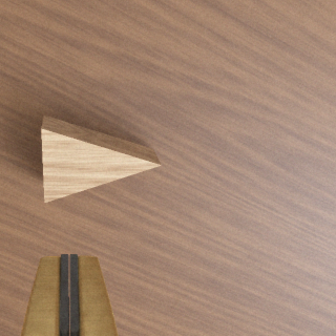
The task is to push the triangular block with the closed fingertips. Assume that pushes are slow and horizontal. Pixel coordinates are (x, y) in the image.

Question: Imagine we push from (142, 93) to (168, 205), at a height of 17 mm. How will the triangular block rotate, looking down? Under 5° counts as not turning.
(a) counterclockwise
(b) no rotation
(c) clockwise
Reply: c
